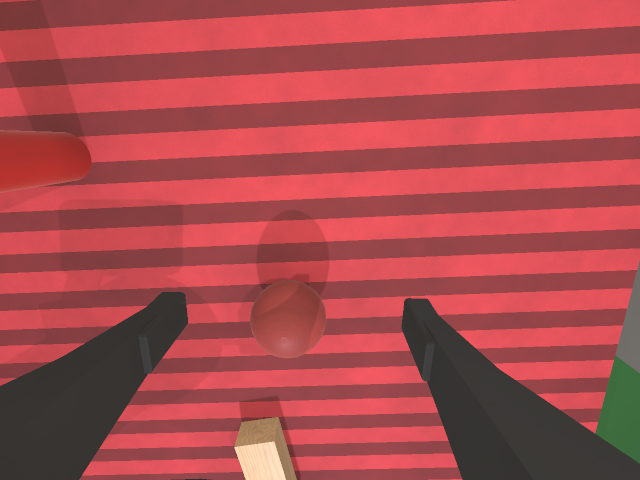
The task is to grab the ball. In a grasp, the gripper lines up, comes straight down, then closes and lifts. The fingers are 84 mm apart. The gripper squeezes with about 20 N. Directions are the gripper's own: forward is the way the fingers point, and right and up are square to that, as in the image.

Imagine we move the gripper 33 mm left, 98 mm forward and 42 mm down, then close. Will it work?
No.

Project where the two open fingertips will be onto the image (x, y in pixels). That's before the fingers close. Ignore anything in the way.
(201, 292) and (318, 295)
